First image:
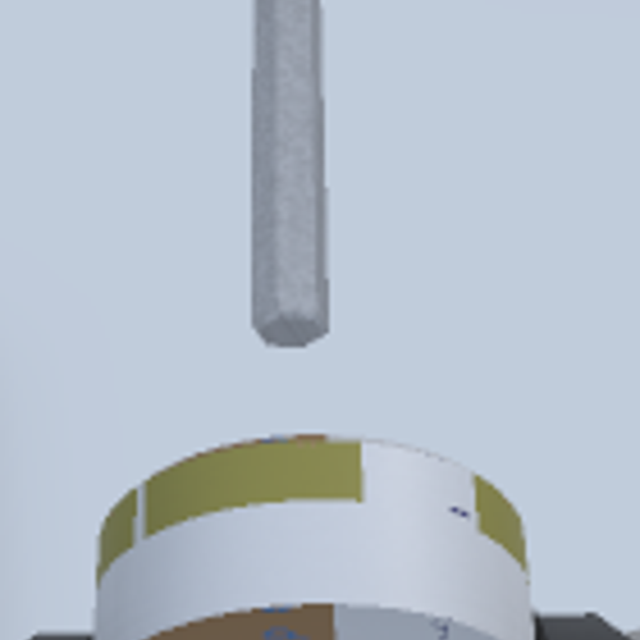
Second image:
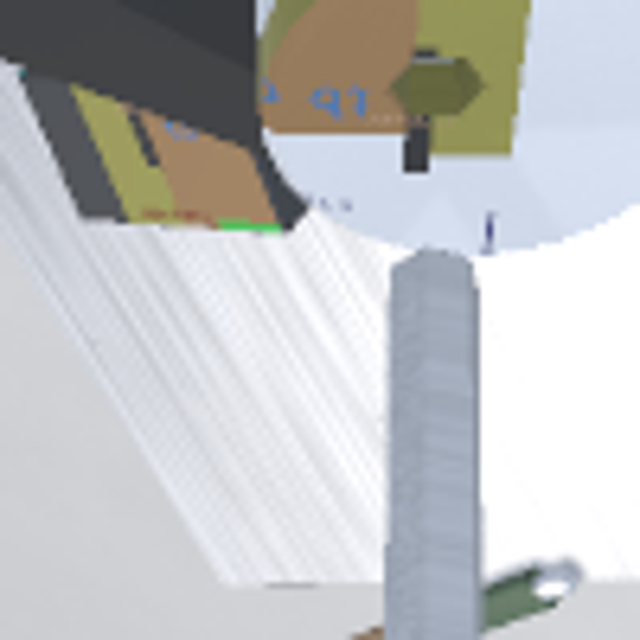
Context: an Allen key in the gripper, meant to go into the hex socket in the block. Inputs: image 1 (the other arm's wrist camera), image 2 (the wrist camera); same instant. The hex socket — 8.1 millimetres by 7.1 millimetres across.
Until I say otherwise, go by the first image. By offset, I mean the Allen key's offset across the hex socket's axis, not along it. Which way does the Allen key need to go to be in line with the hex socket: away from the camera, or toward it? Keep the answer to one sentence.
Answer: It needs to go away from the camera.
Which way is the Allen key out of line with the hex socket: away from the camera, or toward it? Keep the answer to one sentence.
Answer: It is out of line toward the camera.
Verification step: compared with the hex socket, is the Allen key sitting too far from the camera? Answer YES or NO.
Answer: NO
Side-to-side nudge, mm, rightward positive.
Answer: -1.9 mm
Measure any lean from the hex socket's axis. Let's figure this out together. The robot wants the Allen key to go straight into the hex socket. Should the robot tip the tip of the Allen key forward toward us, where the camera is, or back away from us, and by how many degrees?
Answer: Forward toward us, 4 degrees.
